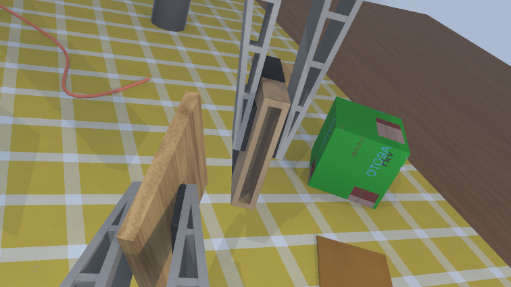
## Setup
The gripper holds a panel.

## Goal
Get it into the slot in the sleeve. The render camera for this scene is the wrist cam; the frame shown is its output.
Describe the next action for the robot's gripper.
Tilt the panel's tail end 13° to the right and 20° nearer to the camera, pivoting on its leading end. Twist it 11° clockwise, as seen from its tail end. Move the panel 24.4 mm to the right and 18.7 mm further from the camera. Then guide it straight in.
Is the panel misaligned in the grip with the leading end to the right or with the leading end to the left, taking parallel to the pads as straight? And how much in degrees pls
Right, 13°
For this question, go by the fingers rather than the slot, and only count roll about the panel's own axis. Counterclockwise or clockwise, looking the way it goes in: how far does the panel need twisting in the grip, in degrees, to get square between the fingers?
clockwise, 2 degrees
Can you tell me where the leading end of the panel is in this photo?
(198, 141)
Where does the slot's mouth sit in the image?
(258, 158)
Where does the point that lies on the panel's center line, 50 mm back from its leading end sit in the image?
(149, 258)
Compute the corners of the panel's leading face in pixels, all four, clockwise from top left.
(186, 90), (200, 92), (207, 181), (196, 179)
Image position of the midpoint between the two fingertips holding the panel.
(165, 203)
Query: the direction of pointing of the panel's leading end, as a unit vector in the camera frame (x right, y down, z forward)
[0.26, -0.78, 0.57]
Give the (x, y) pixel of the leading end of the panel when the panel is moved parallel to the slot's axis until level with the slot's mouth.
(202, 117)
